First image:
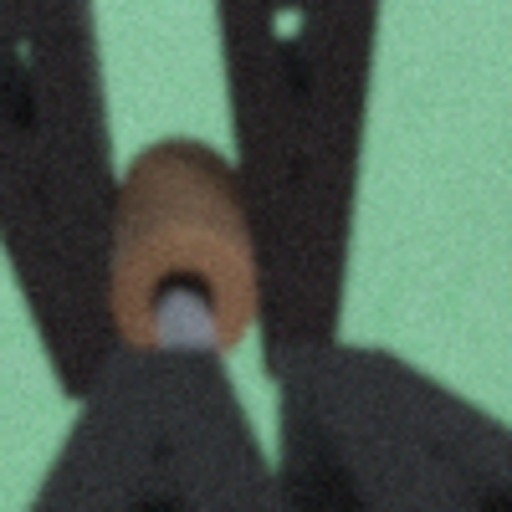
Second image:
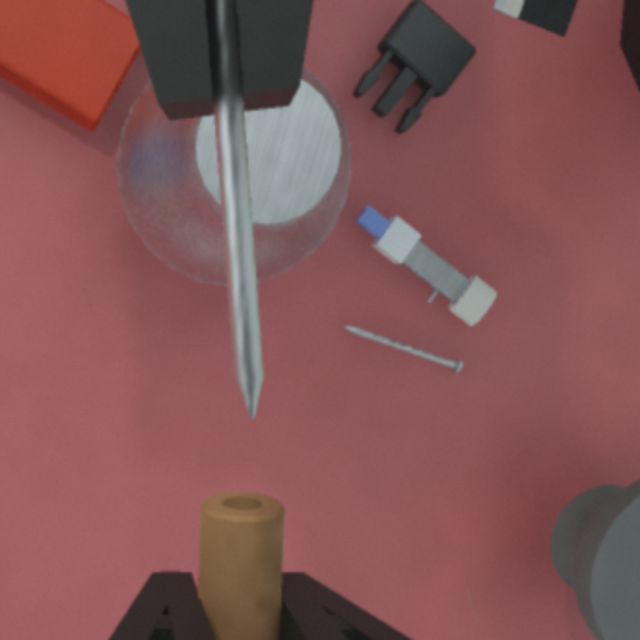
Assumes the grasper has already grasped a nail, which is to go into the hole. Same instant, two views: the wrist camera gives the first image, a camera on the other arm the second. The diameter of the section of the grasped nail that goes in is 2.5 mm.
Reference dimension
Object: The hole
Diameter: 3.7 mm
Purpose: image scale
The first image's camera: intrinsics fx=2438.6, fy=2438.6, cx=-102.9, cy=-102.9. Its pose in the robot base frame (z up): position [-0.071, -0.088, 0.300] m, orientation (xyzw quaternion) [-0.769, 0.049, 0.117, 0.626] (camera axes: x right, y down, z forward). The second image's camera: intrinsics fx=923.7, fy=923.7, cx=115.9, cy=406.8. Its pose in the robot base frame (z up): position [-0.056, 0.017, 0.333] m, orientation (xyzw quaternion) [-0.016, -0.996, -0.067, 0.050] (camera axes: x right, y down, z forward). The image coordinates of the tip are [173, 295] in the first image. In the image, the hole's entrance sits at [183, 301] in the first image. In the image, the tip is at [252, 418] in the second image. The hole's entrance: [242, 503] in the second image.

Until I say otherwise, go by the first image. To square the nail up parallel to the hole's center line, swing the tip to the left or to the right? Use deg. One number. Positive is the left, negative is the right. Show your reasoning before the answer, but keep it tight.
Tip at [173, 295]
10 mm back along its center line: [196, 360]
If it were straight, that would be at [174, 355]
The difference has a component of 22.0 px to the right
At about 21.51 px/mm, that's 22.0 / 21.51 = 1.0 mm
Its back end leans asin(1.0 / 10) = 6° that way, so its tip points to the left
Answer: -6
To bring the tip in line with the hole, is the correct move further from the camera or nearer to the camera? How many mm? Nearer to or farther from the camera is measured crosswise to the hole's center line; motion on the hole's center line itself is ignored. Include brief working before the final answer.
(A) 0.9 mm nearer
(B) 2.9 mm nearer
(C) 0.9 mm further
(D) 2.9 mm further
The first image: tip at [173, 295], hole at [183, 301]
The second image: tip at [252, 418], hole at [242, 503]
Let g be the gap along the axis, d the offset away from the first image's camera, and s the offset to the right in the first image
s ≈ -0.5 mm
In the first image it looks -0.3 mm out along the axis: 0.28 g + 0.96 d + 0.01 s = -0.3
In the second image it looks 7.5 mm out along the axis: 0.95 g + 0.32 d - 0.02 s = 7.5
Solving: g = 8.9 mm, d = -2.9 mm
Answer: D
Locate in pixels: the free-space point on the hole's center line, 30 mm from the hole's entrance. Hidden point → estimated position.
[189, 502]
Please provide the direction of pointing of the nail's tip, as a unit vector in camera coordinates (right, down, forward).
[0.00, -0.14, 0.99]
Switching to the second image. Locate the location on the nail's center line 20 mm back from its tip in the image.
[234, 186]
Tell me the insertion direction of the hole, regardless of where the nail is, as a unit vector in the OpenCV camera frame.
[0.00, 0.97, 0.23]
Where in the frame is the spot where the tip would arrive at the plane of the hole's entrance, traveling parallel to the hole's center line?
[249, 513]
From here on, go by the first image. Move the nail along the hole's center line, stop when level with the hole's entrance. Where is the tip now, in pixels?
[172, 249]
